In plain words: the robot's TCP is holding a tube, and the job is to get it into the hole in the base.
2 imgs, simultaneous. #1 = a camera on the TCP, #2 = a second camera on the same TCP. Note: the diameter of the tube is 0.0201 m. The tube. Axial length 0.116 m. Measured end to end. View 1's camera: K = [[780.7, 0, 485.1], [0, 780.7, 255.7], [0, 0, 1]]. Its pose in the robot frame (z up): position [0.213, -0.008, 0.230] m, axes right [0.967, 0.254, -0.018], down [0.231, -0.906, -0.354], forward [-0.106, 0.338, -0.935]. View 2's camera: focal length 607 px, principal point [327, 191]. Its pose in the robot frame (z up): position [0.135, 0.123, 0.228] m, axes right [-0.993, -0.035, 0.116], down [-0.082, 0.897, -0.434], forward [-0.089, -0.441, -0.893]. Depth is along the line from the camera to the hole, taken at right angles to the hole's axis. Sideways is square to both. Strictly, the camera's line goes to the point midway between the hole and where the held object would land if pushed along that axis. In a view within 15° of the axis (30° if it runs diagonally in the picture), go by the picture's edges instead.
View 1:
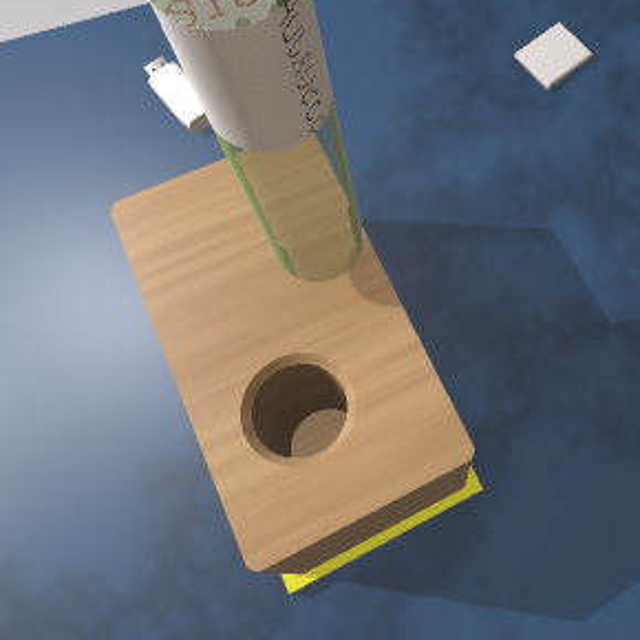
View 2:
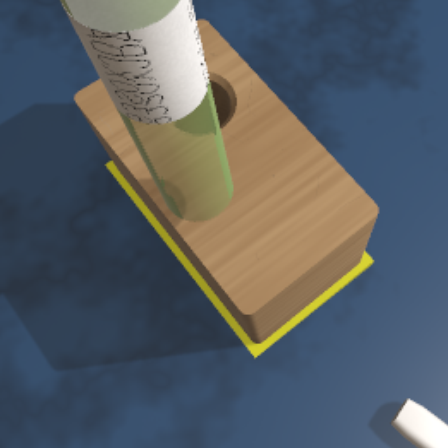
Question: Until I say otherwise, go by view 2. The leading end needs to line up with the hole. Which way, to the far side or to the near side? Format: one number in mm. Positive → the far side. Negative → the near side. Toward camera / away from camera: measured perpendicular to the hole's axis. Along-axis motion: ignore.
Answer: 35.3
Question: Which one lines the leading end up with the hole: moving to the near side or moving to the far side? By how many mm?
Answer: far side, 35.3 mm
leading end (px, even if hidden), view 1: [319, 242]
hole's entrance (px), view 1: [298, 408]
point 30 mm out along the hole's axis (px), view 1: [271, 374]
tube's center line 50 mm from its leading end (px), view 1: [278, 124]
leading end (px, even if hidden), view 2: [198, 190]
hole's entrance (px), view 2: [198, 102]
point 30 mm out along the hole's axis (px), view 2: [183, 47]
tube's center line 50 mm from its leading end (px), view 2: [166, 101]
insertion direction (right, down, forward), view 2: [-0.05, 0.39, 0.92]
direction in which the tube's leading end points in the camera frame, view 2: [-0.05, 0.39, 0.92]
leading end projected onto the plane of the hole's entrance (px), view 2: [203, 203]
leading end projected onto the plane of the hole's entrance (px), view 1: [325, 259]
